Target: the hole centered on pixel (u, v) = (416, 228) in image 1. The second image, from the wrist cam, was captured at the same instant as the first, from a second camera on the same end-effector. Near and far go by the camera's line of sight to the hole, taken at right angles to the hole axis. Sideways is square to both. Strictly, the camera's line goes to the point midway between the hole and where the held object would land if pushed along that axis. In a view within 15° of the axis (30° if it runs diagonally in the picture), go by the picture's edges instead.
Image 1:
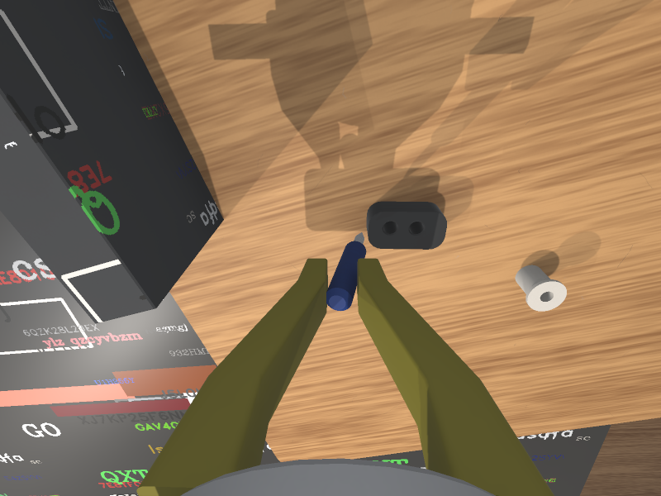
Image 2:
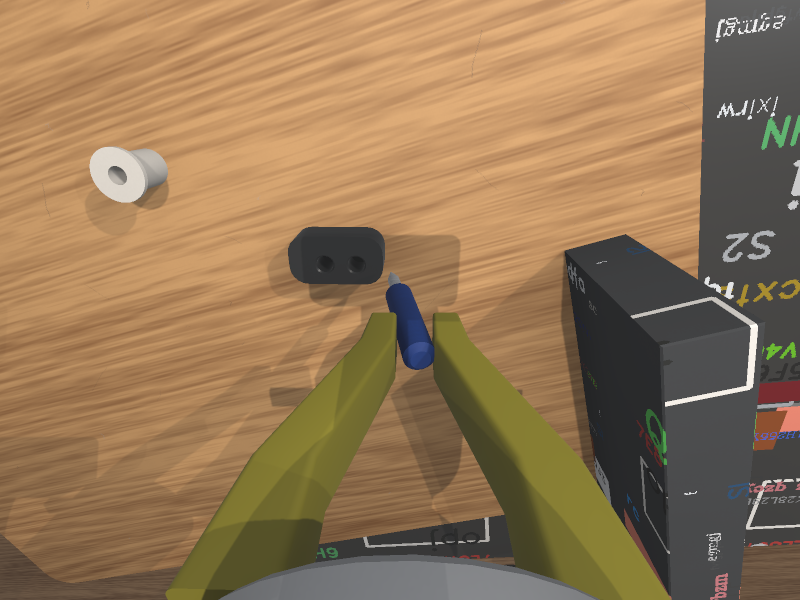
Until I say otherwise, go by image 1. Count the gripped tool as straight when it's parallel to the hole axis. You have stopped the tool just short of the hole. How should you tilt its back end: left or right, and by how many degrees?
Right, 9.7°

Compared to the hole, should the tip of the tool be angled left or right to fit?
Left.

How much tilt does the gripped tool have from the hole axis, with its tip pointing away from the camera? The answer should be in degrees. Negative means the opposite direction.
5.6

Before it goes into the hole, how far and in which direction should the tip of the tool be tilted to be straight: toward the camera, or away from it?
5.6° toward the camera

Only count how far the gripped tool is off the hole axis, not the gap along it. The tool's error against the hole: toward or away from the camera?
Toward

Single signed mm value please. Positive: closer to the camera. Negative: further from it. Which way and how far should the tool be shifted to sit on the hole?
-10.3

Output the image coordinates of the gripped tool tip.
(361, 232)

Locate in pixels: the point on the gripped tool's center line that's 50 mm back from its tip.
(344, 282)

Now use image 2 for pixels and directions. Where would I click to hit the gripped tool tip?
(391, 272)

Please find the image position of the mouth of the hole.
(324, 264)

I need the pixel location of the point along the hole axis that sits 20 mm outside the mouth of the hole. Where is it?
(315, 282)

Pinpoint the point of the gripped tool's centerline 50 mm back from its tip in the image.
(412, 335)

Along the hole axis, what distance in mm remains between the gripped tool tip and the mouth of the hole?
7.6 mm

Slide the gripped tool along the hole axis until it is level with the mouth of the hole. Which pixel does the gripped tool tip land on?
(391, 266)

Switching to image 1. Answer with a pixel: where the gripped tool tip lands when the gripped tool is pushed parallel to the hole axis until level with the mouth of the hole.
(361, 226)
